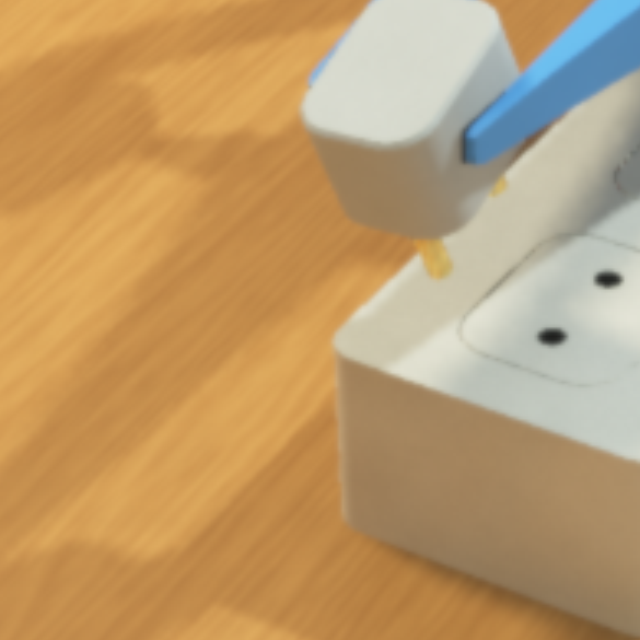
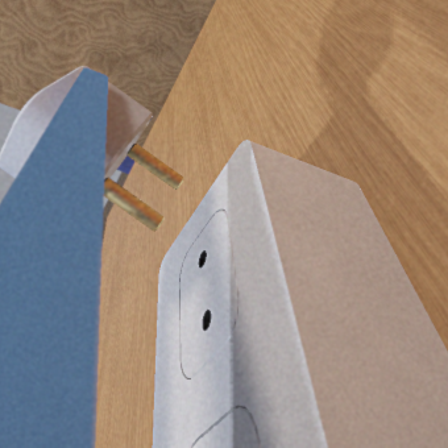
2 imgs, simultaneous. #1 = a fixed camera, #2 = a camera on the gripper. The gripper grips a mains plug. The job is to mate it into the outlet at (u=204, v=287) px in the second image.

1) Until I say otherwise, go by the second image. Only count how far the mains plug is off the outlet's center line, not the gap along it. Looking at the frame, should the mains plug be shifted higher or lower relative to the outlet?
Lower
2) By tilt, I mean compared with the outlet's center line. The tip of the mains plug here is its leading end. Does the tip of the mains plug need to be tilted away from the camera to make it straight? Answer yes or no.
yes
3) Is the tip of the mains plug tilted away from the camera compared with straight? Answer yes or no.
no
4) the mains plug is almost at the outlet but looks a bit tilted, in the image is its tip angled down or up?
its tip is angled down.
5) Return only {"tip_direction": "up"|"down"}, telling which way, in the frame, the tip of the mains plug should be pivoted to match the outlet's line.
{"tip_direction": "up"}
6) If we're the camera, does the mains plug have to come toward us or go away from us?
away from us
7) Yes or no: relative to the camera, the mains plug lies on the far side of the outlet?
No
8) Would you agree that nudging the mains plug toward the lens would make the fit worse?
Yes
